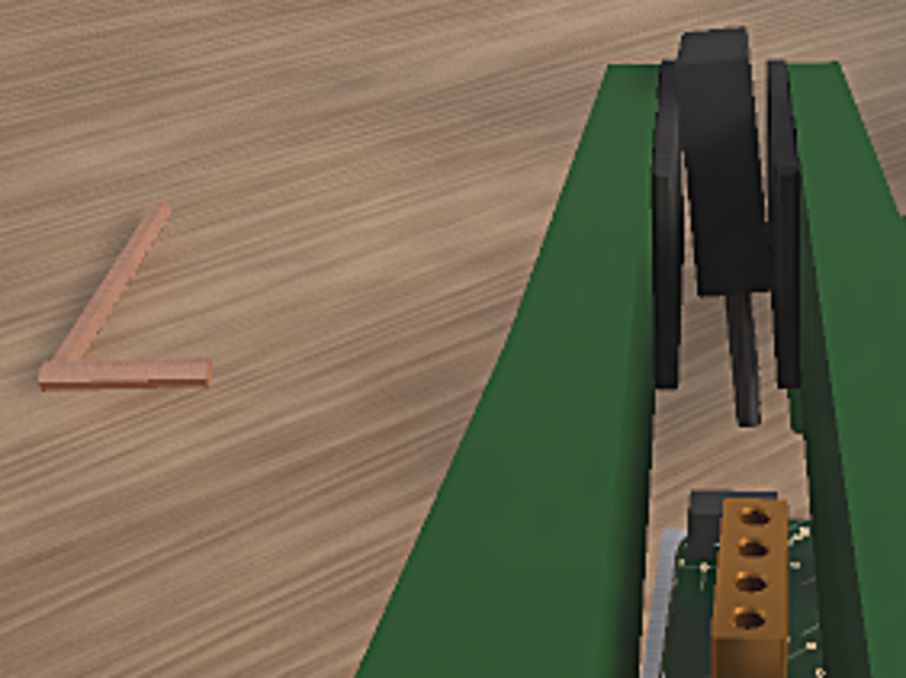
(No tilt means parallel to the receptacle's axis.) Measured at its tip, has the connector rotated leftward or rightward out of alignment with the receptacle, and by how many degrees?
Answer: Rightward, 5.2°
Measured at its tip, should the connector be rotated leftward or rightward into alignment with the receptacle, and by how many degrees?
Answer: Leftward, 5.2°
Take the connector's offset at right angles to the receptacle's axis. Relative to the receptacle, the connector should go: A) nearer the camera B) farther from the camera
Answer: A
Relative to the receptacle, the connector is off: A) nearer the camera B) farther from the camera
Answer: B
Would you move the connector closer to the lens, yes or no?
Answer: Yes
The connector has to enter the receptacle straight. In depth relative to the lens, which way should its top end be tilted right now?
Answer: Toward the lens
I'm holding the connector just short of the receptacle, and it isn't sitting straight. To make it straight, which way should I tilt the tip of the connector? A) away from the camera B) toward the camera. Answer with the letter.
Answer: A
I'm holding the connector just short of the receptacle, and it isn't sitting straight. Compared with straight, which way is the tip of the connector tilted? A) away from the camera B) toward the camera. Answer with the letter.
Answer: B
